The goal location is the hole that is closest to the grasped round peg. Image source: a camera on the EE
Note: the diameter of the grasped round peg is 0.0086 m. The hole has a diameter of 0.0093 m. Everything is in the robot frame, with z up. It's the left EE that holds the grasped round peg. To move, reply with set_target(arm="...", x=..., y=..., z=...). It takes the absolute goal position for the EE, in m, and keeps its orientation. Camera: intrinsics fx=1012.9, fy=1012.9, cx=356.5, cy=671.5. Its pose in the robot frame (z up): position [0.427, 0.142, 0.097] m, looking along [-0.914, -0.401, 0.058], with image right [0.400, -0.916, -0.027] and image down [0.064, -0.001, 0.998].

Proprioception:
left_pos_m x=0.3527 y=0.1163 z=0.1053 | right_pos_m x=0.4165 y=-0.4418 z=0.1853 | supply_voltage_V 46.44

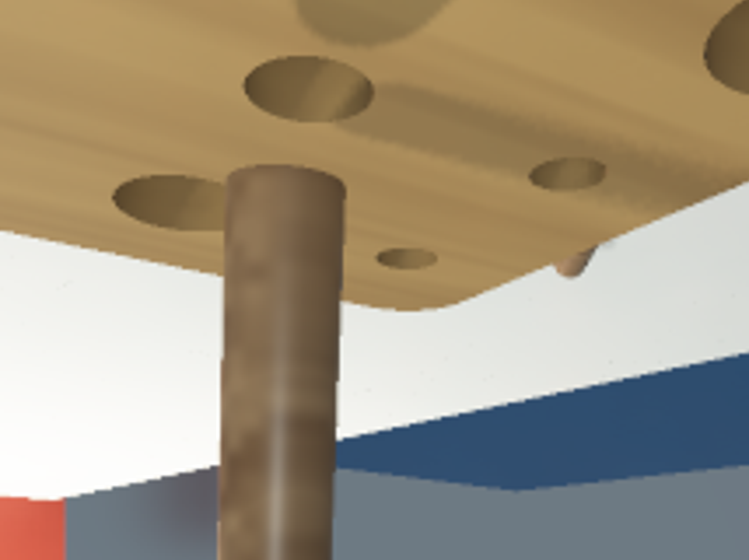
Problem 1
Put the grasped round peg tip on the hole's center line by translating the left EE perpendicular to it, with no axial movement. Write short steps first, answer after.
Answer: Now at x=0.3527 y=0.1163 z=0.1053
Move by x=0.0006 y=-0.0014 z=0.0000
x: 0.3527 + 0.0006 = 0.3533
y: 0.1163 - 0.0014 = 0.1149
z: 0.1053 + 0.0000 = 0.1053
=> set_target(arm="left", x=0.3533, y=0.1149, z=0.1053)
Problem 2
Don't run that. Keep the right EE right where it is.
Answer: set_target(arm="right", x=0.4165, y=-0.4418, z=0.1853)
